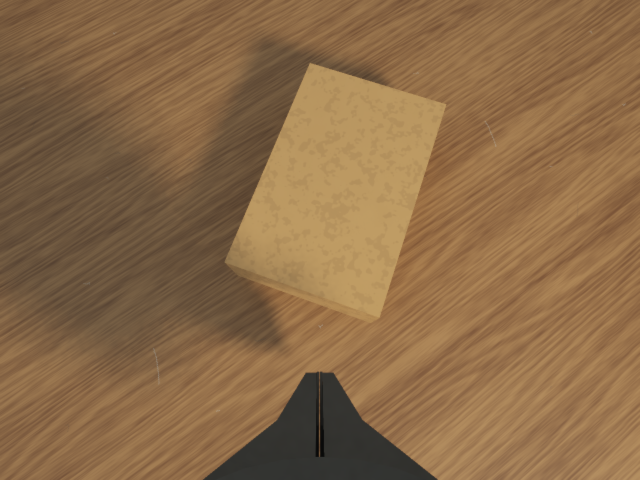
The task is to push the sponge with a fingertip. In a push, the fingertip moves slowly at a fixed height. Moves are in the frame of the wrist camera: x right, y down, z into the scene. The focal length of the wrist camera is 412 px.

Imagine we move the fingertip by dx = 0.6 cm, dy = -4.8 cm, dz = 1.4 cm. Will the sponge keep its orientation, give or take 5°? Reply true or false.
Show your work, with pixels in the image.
The push goes from (319, 388) to (334, 264).
In the image, it goes mostly up.
The center of mass is at (340, 191). Projected to the push's height, it's at (340, 184).
The push's line passes through the center of mass.
Pushing up, through the center of mass, slides it with almost no turn.
Answer: true

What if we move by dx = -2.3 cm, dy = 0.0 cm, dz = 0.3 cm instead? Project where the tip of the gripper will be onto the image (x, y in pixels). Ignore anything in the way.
(261, 385)

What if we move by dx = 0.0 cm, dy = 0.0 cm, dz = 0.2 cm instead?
(319, 386)
